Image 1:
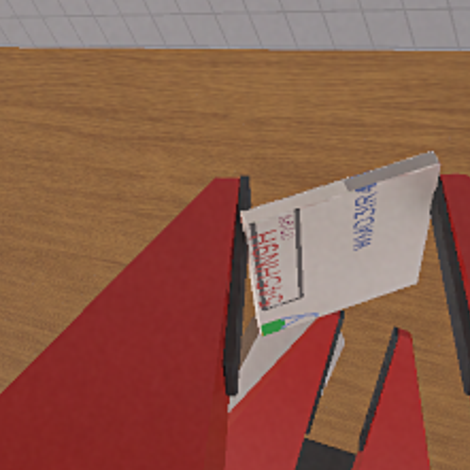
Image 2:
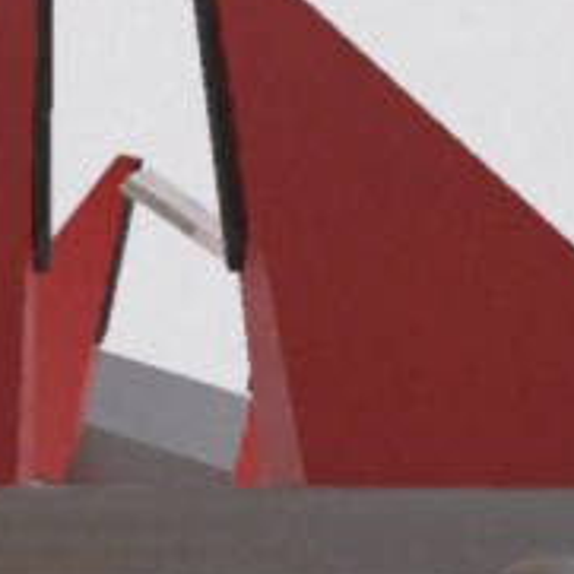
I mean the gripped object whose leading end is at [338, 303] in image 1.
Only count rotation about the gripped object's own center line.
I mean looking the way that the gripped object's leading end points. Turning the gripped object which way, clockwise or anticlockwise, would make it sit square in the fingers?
clockwise
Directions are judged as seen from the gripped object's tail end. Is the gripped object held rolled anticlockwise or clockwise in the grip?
anticlockwise
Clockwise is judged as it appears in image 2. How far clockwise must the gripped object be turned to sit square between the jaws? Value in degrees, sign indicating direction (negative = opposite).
-20
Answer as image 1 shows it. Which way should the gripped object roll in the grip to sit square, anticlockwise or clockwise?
clockwise
